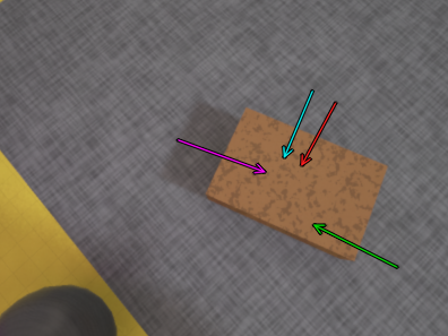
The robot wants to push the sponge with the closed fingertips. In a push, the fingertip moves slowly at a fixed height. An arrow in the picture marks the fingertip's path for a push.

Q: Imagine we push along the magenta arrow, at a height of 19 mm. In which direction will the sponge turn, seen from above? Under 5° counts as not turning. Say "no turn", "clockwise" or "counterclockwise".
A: no turn
